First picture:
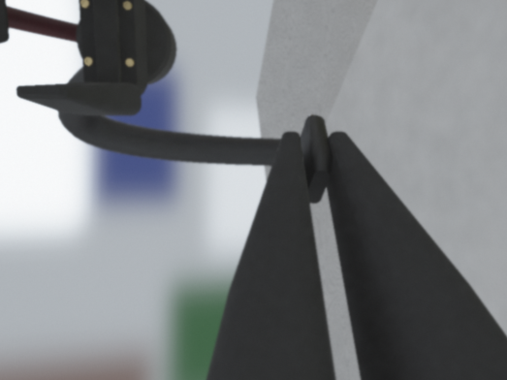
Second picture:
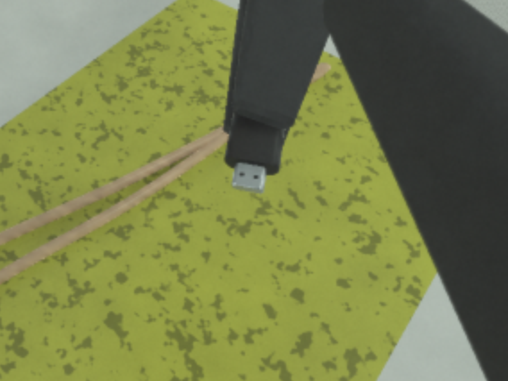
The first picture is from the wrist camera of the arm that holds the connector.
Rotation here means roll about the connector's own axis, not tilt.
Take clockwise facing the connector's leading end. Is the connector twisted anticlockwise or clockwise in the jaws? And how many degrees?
13.7° anticlockwise
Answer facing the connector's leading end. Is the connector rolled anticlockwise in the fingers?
yes
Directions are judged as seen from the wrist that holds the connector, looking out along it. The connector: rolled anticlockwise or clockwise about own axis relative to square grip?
clockwise
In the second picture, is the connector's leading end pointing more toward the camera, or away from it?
toward
